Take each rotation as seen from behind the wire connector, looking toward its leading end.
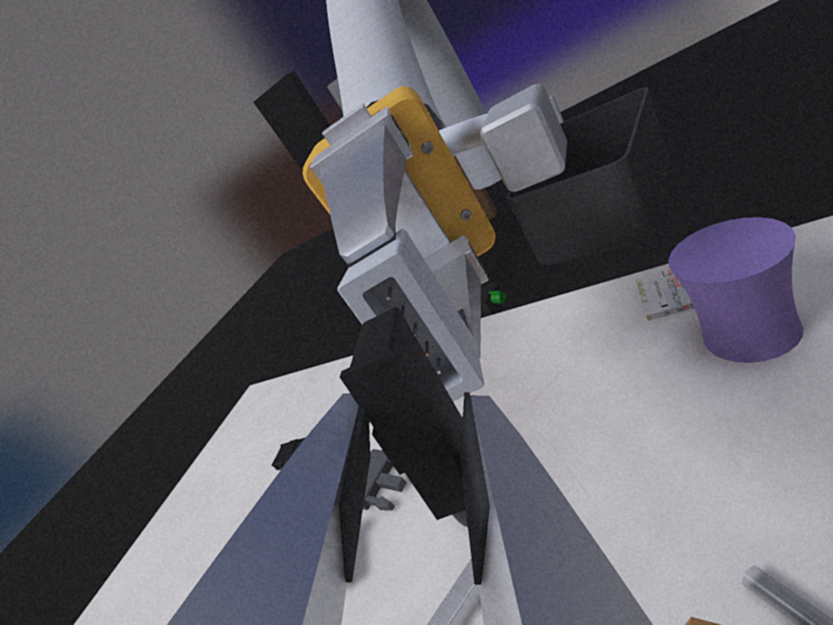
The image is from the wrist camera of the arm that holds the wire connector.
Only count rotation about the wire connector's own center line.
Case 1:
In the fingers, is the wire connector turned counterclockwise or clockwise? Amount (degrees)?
counterclockwise, 28°
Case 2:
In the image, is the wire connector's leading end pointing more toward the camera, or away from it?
away
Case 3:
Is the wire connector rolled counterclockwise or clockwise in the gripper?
counterclockwise
